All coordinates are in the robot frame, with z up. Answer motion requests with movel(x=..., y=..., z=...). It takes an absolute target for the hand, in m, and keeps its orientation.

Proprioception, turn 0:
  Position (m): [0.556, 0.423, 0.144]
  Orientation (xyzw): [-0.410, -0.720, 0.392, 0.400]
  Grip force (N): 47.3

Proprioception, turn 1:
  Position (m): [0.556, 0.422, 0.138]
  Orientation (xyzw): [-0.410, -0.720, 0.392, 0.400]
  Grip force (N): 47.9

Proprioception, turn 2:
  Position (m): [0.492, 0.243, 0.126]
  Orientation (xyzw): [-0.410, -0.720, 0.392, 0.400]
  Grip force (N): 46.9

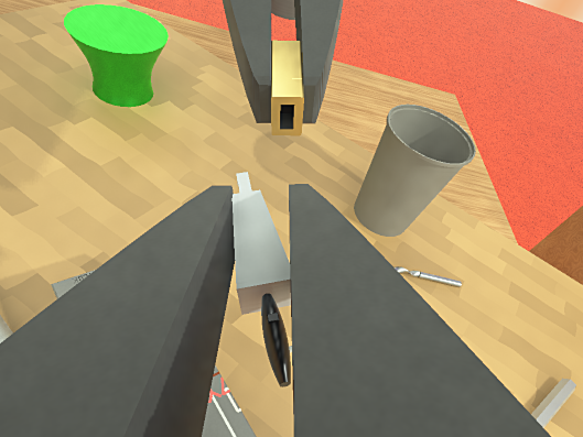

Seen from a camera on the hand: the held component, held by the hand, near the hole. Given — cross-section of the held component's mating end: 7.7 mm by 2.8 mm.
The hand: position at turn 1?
[0.556, 0.422, 0.138]
